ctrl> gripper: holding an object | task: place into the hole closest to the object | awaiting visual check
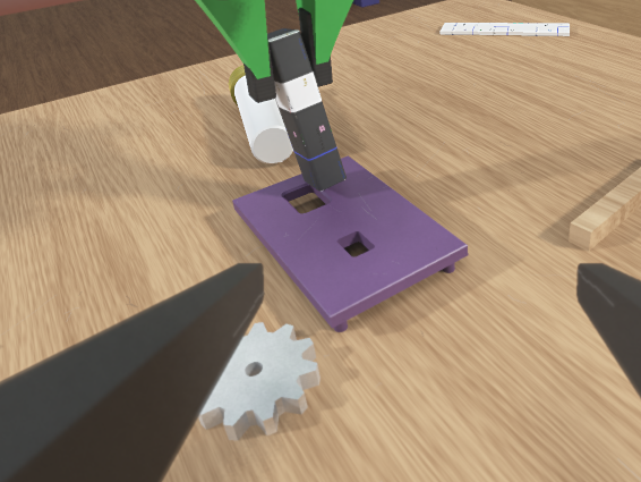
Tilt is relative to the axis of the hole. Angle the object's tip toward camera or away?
away
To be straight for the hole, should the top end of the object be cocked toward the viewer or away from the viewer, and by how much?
Toward the viewer, 8°
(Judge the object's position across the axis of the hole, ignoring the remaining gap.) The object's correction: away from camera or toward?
Toward the camera.
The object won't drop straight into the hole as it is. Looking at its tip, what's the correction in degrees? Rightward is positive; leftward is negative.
-9°
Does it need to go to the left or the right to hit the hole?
left
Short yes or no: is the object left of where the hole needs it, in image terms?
No
